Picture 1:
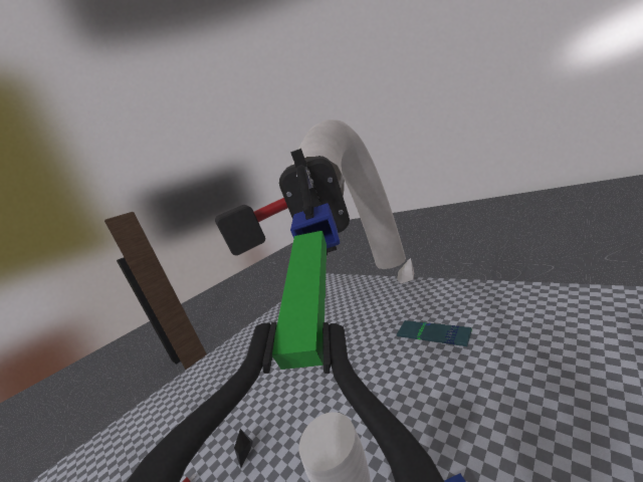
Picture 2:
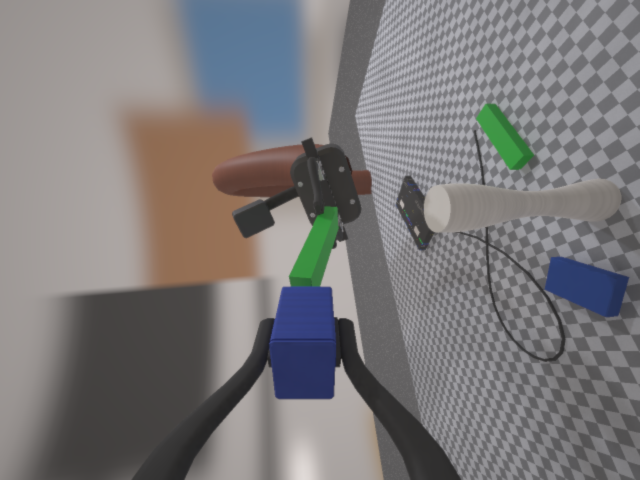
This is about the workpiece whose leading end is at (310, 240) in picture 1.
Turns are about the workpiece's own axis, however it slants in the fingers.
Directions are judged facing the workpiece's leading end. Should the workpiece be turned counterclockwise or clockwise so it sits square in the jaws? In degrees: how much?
counterclockwise, 16.5 degrees
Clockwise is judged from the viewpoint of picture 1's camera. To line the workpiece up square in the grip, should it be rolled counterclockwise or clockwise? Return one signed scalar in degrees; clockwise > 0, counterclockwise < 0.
16.5
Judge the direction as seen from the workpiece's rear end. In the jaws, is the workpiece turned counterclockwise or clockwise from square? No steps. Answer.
counterclockwise
